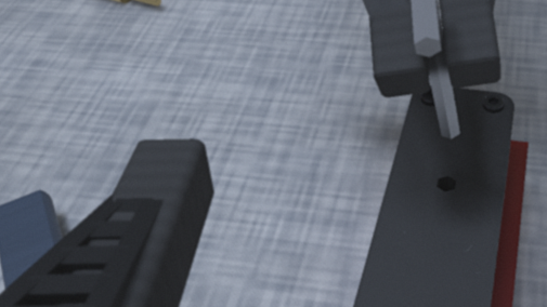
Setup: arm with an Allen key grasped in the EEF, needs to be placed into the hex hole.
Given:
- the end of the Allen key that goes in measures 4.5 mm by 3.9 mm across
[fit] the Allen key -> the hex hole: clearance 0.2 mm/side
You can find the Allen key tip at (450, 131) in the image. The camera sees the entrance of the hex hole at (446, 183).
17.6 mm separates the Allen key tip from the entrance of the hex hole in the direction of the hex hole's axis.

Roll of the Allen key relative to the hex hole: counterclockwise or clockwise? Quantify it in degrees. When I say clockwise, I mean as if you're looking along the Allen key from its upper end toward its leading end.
12.9° counterclockwise
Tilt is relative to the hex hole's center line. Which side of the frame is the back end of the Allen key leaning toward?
Left
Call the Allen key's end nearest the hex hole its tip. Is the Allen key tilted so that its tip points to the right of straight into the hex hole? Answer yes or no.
yes
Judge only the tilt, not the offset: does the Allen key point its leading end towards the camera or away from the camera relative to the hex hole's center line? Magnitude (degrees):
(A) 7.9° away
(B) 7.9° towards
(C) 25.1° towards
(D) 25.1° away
A
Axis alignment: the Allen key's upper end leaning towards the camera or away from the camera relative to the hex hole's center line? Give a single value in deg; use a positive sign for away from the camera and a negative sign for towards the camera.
-7.9
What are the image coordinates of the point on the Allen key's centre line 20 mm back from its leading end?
(439, 71)
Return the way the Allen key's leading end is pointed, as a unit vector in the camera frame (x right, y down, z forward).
[0.18, 0.59, 0.78]
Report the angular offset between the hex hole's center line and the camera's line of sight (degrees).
39.6
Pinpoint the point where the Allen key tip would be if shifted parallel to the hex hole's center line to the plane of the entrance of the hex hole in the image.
(449, 182)
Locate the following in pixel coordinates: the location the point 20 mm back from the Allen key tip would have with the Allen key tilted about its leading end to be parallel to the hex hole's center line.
(452, 61)
